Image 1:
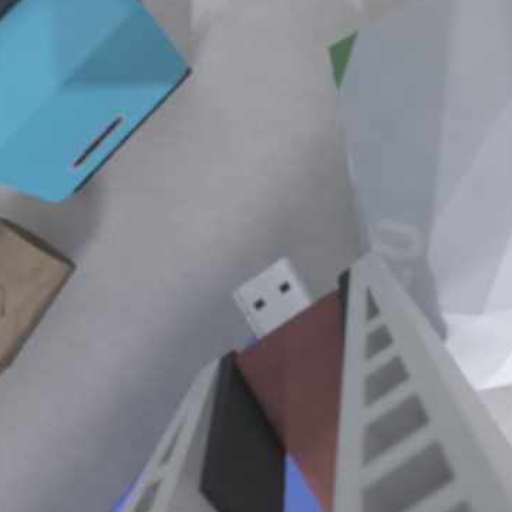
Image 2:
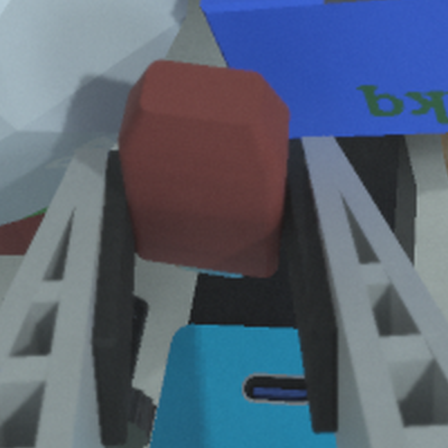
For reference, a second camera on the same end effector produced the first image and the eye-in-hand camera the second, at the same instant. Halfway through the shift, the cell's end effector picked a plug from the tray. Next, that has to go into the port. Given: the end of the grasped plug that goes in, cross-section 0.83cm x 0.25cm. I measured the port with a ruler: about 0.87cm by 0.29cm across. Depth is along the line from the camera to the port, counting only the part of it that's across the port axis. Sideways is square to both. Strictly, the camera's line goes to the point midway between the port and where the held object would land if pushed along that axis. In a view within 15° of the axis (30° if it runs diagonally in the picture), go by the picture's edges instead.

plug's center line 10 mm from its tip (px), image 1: (302, 344)
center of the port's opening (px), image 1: (97, 141)
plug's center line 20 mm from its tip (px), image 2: (206, 176)
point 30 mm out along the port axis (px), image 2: (218, 258)
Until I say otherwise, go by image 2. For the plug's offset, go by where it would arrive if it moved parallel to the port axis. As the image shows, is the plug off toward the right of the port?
No
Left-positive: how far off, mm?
0.9 mm
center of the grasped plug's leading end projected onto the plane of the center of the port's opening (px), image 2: (263, 375)
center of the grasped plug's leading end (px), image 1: (259, 273)
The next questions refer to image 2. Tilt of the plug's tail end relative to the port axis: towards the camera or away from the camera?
towards
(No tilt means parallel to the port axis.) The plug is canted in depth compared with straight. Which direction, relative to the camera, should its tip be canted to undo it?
Toward the camera
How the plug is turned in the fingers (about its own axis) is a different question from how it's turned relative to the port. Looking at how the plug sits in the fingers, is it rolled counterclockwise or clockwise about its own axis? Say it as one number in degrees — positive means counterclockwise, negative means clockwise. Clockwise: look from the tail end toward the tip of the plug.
-12
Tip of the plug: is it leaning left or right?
Left.
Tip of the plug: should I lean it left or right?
Right.
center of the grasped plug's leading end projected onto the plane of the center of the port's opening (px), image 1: (112, 131)
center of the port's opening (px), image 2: (278, 389)
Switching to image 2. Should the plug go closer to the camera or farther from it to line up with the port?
Closer
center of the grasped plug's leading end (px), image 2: (211, 263)
